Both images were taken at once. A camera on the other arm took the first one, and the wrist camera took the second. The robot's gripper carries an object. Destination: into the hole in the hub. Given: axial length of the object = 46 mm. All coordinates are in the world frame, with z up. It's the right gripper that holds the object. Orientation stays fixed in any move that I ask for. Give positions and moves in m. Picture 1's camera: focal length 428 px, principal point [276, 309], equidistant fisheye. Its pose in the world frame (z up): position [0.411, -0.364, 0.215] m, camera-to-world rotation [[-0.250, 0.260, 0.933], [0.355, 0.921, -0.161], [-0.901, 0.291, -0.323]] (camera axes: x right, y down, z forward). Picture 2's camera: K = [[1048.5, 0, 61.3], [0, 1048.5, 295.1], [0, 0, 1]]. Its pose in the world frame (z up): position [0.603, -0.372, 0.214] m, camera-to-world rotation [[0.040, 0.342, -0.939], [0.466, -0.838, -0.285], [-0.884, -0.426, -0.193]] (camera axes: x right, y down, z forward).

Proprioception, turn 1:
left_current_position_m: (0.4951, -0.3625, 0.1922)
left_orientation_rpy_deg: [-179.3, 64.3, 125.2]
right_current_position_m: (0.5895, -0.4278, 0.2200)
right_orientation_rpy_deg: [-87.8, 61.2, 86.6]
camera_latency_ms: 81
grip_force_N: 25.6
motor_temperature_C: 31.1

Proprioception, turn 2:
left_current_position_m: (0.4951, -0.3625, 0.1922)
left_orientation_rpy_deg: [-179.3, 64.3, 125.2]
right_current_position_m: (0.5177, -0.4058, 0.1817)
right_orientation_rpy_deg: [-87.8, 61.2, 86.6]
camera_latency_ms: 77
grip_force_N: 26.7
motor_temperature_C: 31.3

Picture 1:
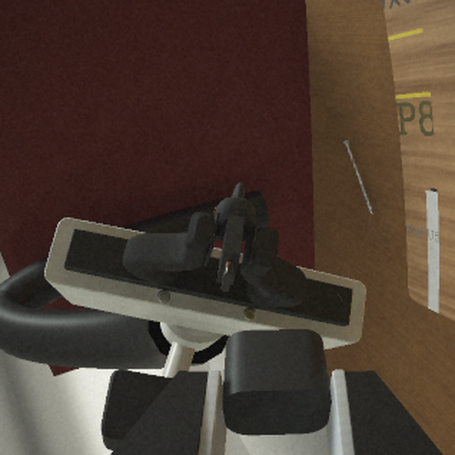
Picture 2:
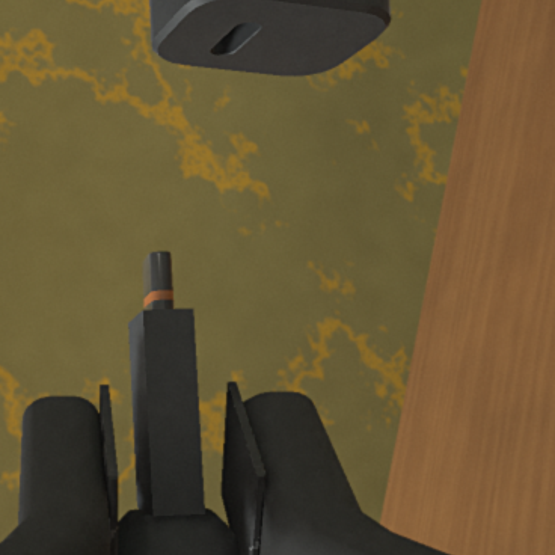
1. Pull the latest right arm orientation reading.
[-87.8, 61.2, 86.6]

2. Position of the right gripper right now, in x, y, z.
(0.5177, -0.4058, 0.1817)
